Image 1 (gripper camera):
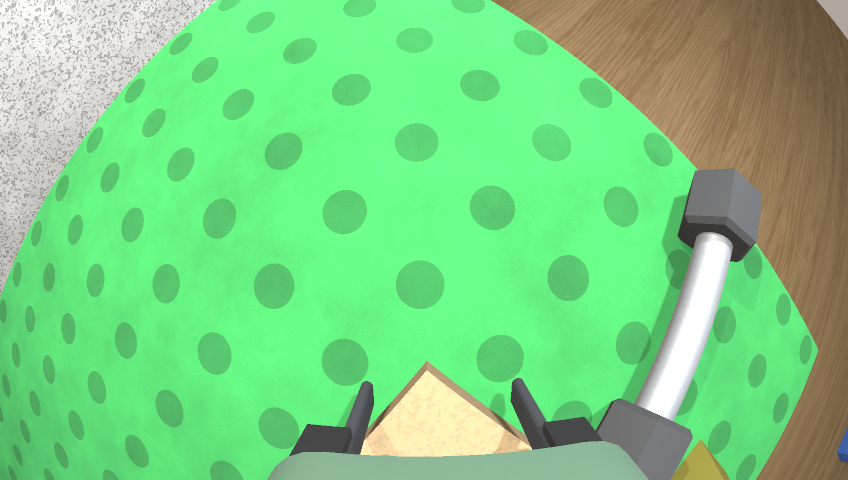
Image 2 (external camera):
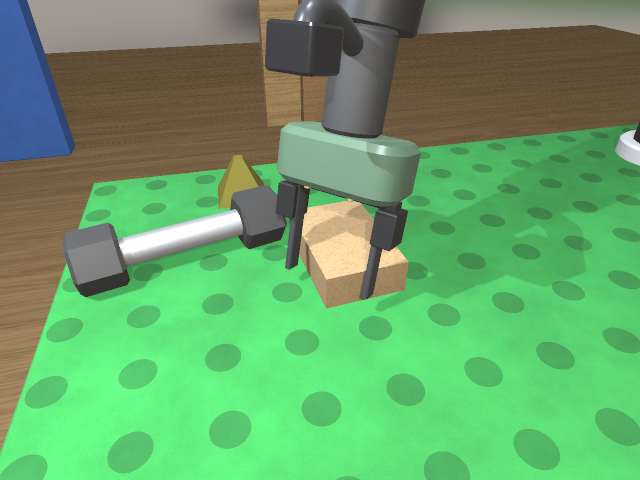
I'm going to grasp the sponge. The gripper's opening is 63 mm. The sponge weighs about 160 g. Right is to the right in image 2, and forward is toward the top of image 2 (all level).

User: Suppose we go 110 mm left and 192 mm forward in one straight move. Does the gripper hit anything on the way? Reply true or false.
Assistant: true
